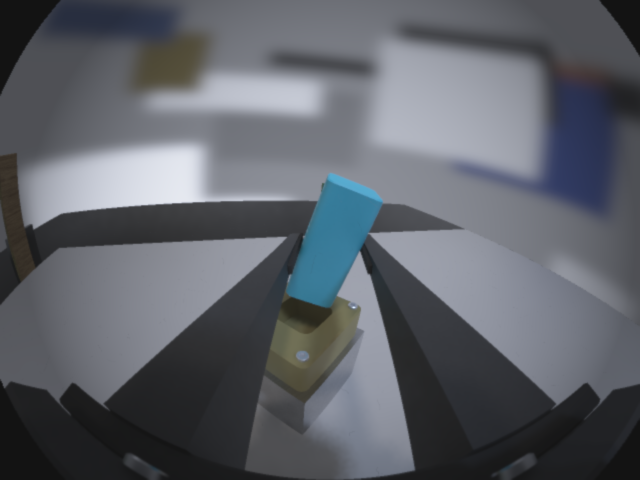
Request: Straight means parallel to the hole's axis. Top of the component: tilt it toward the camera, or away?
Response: Away
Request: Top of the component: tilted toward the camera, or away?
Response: Toward
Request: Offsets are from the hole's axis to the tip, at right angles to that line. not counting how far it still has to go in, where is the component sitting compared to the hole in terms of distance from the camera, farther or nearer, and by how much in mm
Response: farther, 7.5 mm
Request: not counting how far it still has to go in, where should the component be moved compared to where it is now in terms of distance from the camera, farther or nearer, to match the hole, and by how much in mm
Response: nearer, 7.5 mm
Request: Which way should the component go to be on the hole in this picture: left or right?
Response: left
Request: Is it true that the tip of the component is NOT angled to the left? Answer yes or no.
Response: no
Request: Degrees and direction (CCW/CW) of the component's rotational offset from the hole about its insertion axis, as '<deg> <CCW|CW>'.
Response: 32 CCW
